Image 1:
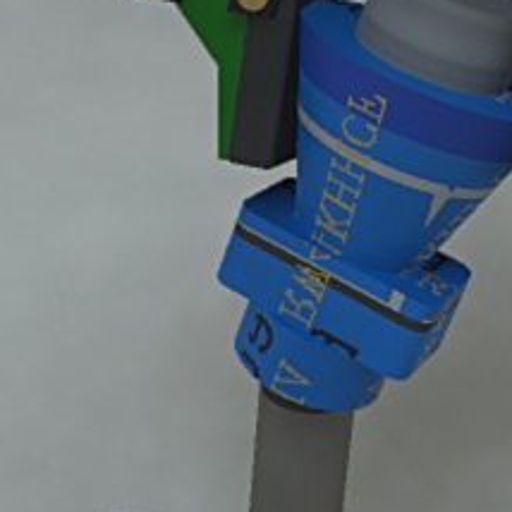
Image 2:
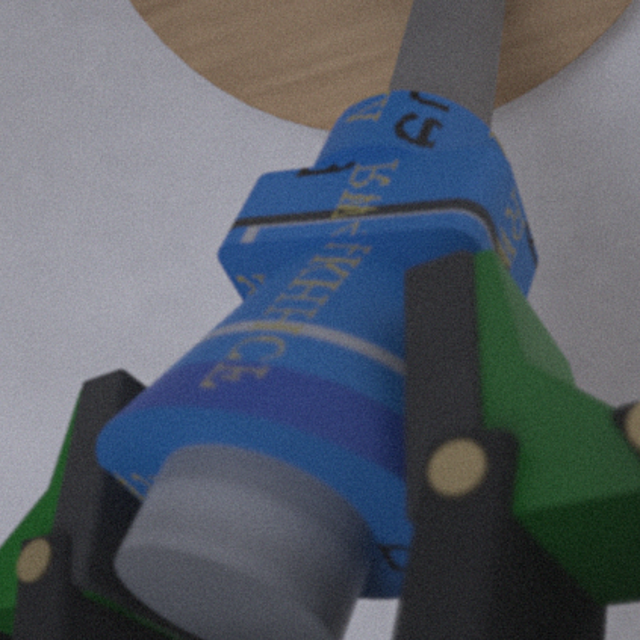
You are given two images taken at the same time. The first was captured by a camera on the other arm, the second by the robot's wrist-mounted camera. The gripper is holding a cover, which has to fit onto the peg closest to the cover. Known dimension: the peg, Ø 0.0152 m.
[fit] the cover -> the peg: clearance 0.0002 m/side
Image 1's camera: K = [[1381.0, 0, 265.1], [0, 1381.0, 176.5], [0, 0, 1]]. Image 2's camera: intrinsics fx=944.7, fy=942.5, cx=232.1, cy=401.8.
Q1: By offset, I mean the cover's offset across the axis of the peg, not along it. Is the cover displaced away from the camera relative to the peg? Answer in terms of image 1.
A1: No
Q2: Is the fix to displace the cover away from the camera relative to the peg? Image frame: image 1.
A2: Yes
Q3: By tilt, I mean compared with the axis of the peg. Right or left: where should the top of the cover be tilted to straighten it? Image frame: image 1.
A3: left
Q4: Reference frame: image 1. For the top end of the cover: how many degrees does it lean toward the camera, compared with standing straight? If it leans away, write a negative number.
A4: -2°
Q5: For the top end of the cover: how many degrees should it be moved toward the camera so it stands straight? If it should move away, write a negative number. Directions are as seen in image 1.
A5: +2°
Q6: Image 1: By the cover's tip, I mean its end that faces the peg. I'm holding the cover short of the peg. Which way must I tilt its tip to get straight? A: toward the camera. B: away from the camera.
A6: B
